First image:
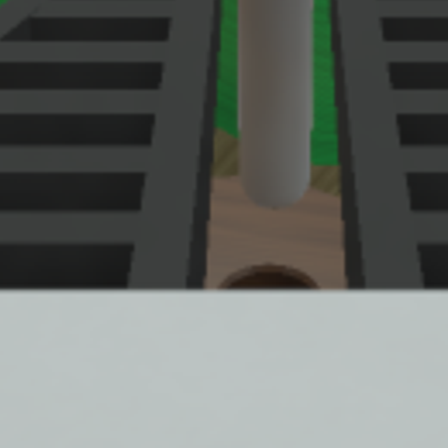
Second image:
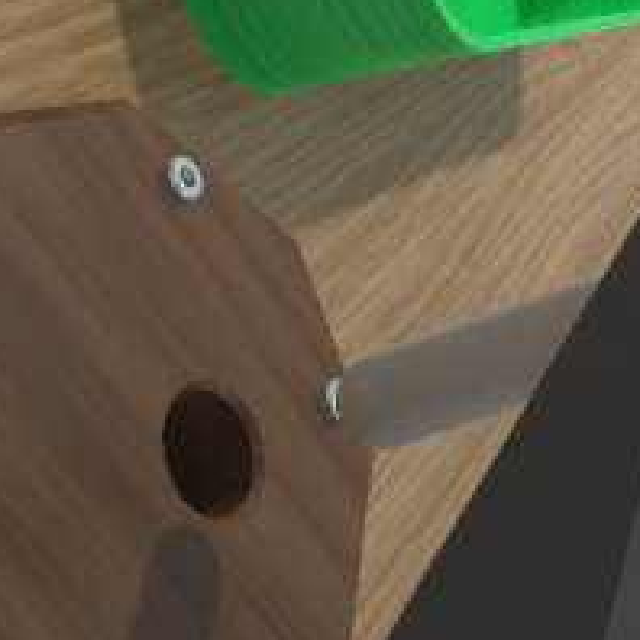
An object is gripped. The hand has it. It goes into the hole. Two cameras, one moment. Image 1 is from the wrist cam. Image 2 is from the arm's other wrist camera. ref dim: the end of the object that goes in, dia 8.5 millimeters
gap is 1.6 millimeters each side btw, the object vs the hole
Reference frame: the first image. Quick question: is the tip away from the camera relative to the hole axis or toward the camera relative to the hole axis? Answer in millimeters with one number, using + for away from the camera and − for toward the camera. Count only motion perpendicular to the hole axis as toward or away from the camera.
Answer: 0.0

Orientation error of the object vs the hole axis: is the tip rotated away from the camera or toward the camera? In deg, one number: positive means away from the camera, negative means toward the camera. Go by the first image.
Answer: -0.3

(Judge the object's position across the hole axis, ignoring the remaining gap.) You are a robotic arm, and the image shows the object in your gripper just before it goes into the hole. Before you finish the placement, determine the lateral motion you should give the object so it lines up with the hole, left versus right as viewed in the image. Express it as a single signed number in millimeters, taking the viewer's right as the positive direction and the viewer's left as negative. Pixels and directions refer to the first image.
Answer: -0.7 mm

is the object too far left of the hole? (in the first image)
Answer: no
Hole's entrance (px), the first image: [268, 296]
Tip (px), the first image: [274, 203]
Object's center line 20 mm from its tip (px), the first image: [275, 54]
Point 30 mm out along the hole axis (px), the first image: [268, 82]
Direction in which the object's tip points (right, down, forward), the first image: [0.00, 0.93, 0.38]
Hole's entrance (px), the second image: [215, 450]
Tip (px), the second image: [346, 412]
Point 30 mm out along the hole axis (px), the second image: [505, 352]
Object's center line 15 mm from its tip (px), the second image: [494, 362]
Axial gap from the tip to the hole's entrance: 13.5 mm
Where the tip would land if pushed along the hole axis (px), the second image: [220, 455]
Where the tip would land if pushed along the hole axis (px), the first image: [274, 296]
